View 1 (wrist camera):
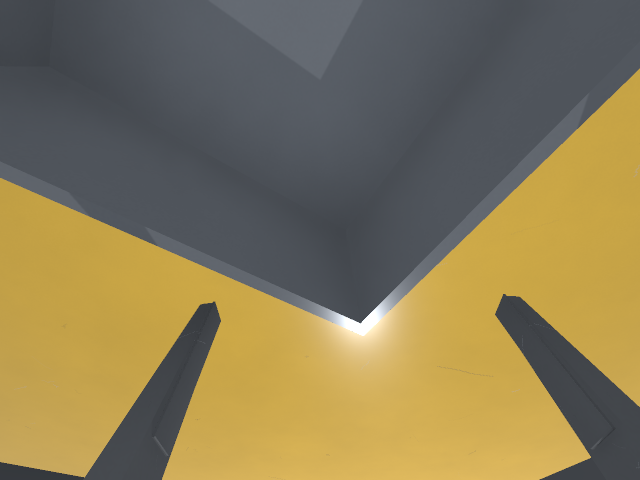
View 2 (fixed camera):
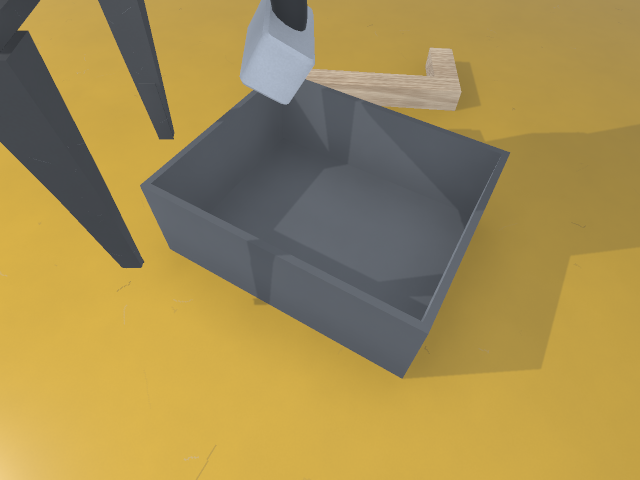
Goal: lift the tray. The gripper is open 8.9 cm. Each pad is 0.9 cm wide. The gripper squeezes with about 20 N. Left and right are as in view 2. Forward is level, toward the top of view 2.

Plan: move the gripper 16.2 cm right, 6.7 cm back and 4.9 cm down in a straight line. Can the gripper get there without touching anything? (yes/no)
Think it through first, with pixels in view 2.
Path of the gripper's tip: (152, 193) to (447, 348)
Height above the table: 5.1 cm to 0.2 cm
After 1.9 cm, a finger hits the tray at (198, 137).
Answer: no
